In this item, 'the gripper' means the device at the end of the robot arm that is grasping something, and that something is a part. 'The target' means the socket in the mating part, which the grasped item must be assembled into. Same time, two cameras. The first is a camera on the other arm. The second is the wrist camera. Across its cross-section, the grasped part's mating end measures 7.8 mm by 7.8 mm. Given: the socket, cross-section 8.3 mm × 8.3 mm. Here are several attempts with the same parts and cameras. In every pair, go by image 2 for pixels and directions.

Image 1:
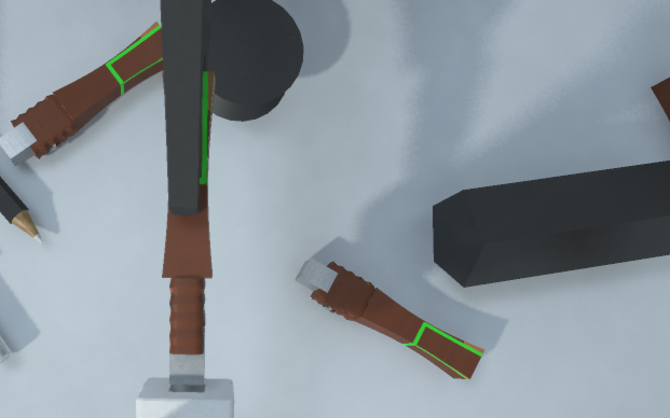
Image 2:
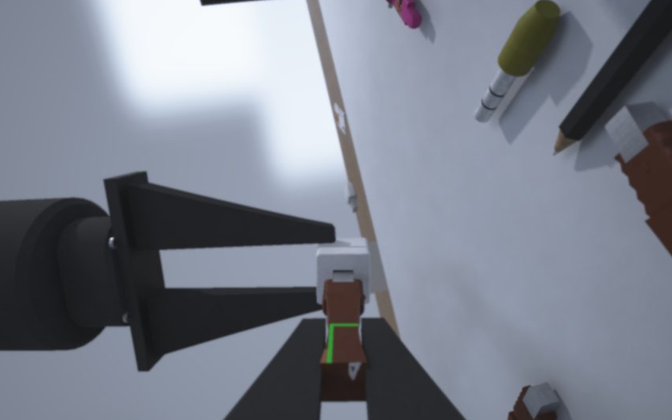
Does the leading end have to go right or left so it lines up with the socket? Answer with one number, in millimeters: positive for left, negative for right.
0.0

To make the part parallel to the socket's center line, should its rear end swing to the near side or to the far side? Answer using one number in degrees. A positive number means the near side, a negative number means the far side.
0
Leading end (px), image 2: (343, 281)
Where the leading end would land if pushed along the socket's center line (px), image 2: (343, 279)

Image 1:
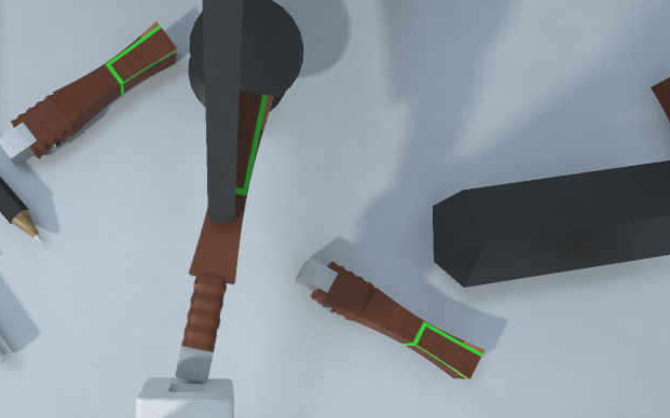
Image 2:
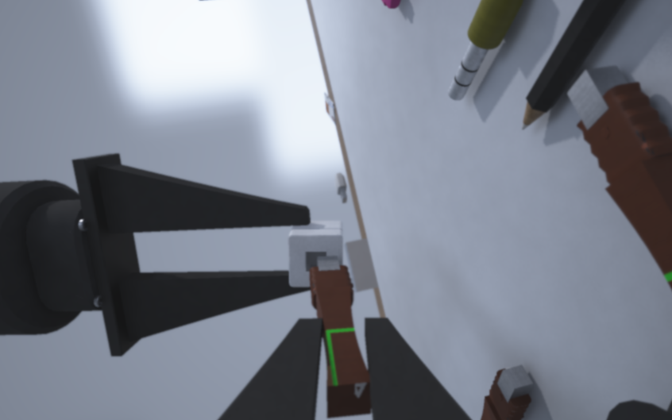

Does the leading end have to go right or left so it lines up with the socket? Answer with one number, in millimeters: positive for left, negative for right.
+4.6

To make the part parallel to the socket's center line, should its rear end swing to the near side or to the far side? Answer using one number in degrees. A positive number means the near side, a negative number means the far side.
+10
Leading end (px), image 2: (327, 264)
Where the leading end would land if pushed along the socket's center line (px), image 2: (327, 263)

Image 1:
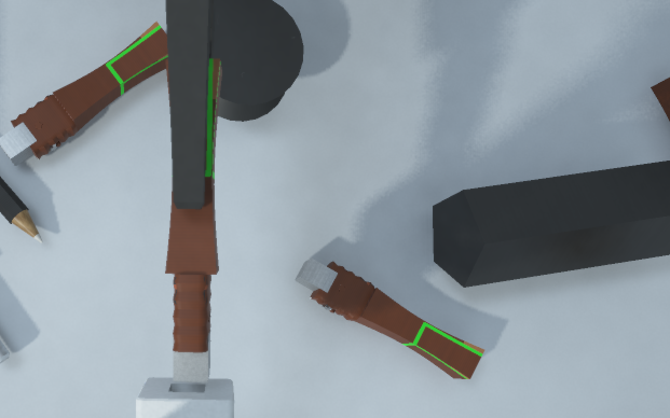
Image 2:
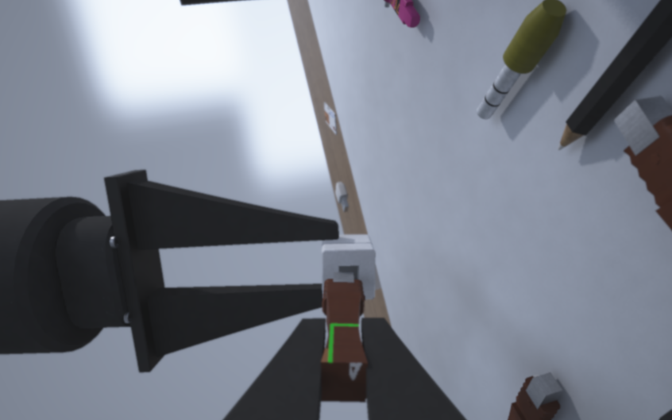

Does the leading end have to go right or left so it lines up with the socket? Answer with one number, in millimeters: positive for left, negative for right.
-2.5
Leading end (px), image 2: (343, 281)
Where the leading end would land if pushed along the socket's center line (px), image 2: (342, 278)

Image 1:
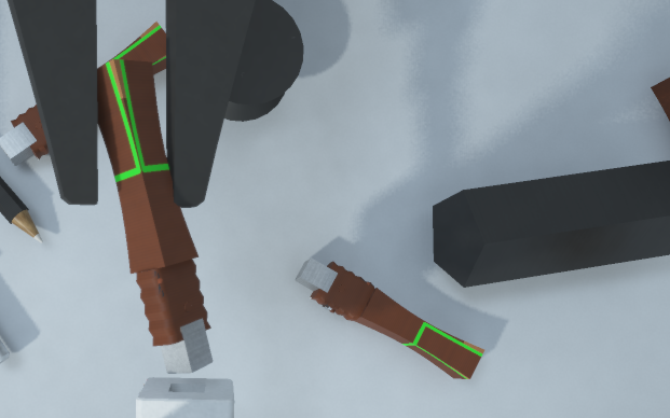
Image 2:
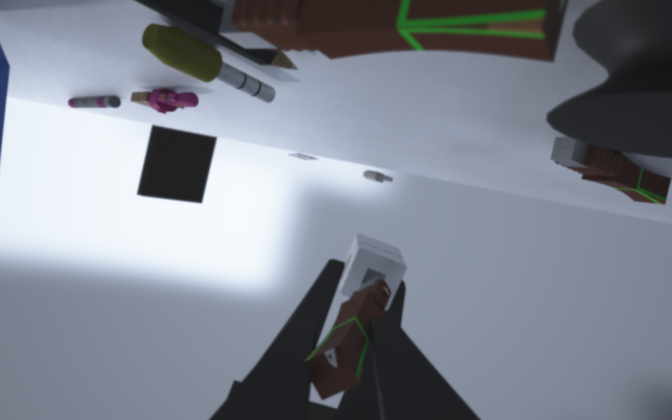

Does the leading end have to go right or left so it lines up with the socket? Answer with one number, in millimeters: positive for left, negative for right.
0.0

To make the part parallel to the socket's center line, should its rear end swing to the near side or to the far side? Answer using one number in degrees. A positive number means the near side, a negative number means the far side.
-6
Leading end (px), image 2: (374, 288)
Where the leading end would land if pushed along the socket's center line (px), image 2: (373, 283)

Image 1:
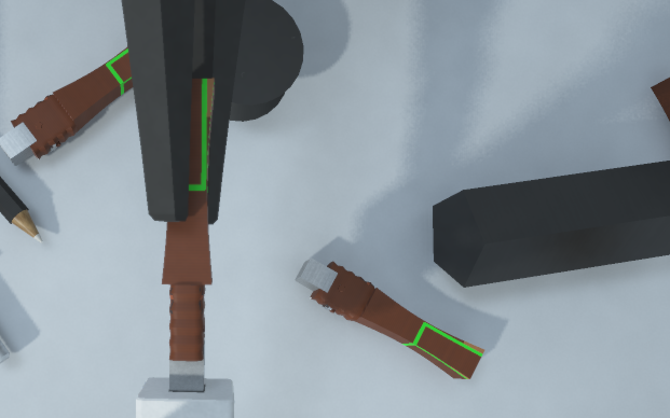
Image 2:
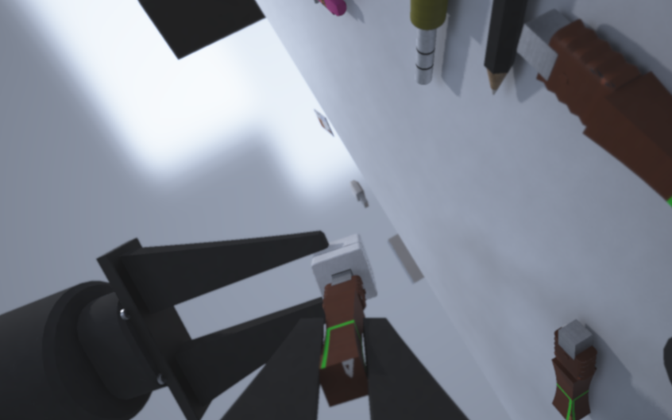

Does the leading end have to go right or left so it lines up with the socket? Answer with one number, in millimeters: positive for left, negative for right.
+0.1

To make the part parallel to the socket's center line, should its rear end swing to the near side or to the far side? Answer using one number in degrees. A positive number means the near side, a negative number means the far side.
0
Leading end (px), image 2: (344, 281)
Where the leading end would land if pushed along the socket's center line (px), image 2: (344, 280)

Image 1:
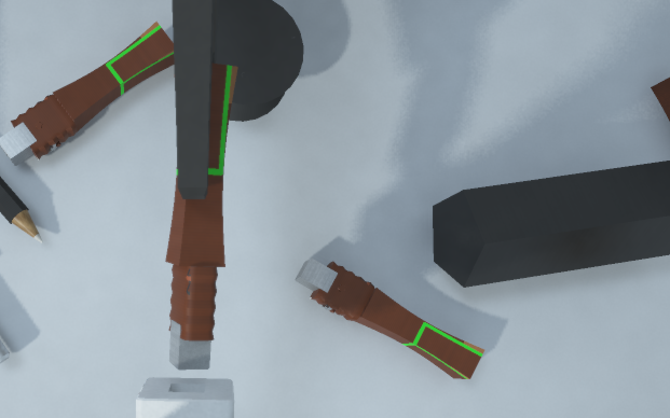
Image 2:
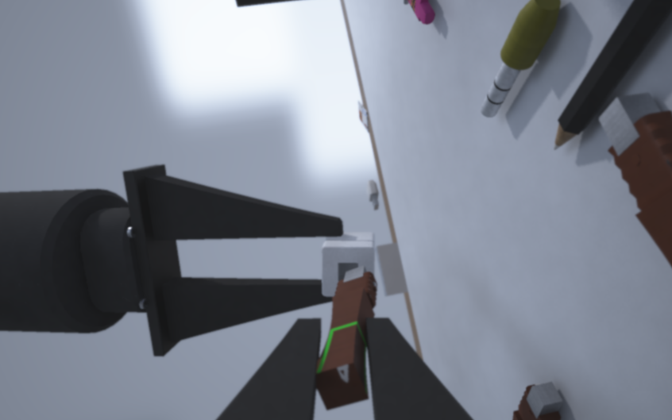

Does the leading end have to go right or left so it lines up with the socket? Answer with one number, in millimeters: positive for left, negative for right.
+4.5

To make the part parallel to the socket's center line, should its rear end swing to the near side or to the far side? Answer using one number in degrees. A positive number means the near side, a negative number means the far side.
+3
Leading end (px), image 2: (358, 276)
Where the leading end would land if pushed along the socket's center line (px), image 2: (359, 272)
